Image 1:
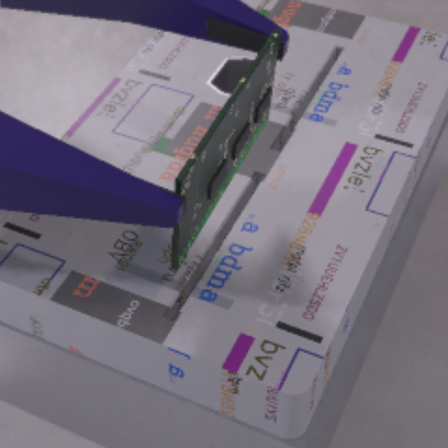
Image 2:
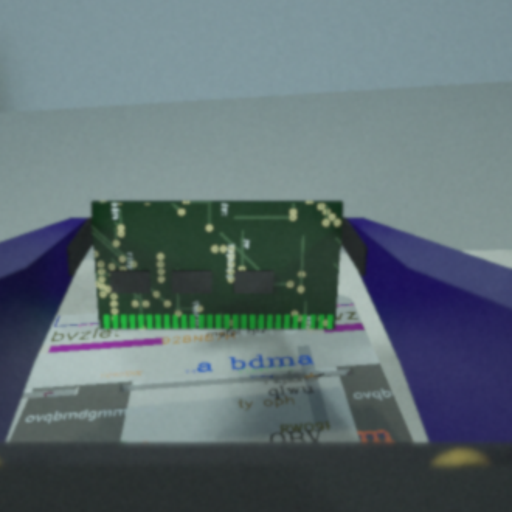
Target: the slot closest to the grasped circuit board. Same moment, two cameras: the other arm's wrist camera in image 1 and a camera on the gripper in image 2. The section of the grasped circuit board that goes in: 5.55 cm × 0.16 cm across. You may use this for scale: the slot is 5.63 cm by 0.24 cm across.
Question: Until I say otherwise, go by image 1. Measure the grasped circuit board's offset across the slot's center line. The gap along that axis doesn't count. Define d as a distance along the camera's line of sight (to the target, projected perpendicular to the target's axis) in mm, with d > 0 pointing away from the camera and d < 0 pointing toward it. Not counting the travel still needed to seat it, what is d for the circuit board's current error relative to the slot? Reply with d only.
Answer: 3.2
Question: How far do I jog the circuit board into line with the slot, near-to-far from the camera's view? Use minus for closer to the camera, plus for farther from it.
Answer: -3.2 mm
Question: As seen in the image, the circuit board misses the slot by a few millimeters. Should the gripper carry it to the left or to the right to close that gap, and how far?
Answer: To the left, 1.0 mm
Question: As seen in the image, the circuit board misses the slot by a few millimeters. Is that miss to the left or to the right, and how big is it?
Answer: To the right, 1.0 mm
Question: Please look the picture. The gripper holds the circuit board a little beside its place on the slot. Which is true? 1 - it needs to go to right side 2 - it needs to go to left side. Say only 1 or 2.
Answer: 2
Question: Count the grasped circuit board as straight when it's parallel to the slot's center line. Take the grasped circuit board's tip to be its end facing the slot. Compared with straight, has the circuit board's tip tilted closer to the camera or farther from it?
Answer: Farther from the camera.
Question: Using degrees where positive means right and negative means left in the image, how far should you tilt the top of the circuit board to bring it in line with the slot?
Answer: -3°
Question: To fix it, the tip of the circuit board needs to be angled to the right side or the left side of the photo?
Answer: It needs to be angled to the right side.
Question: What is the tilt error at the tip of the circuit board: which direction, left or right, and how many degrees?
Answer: Left, 3°
